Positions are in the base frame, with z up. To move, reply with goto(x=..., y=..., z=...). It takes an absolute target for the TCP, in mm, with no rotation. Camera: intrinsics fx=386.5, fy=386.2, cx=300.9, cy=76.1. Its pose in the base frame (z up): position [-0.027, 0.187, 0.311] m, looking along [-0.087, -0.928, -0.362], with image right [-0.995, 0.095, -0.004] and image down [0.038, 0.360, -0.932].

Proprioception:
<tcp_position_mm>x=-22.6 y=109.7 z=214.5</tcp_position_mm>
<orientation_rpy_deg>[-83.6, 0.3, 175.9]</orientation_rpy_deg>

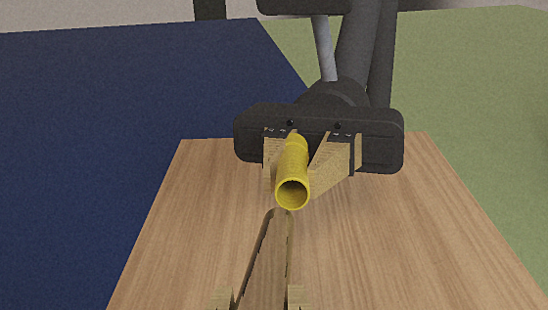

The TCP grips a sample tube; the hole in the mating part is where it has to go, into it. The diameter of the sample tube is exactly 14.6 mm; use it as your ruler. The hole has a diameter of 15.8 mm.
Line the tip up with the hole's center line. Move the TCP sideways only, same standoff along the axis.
goto(x=-28.9, y=109.3, z=218.8)
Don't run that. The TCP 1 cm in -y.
goto(x=-22.6, y=99.7, z=214.5)
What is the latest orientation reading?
[-83.6, 0.3, 175.9]
